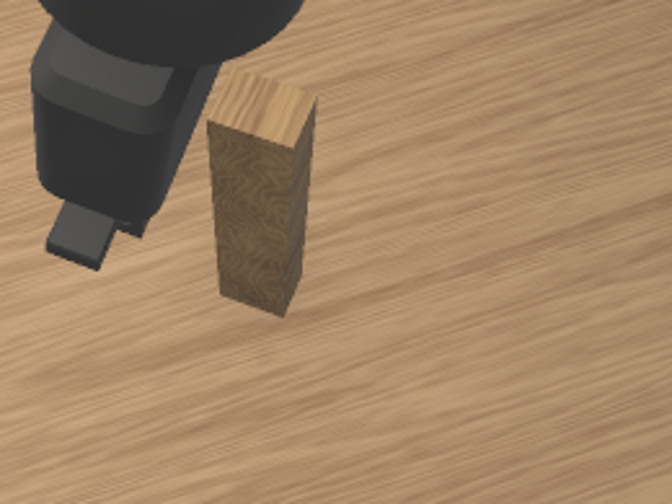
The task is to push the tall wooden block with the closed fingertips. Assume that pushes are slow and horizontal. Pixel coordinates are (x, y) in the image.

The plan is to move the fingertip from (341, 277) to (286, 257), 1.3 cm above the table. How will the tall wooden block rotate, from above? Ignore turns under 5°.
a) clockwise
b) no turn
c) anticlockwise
c
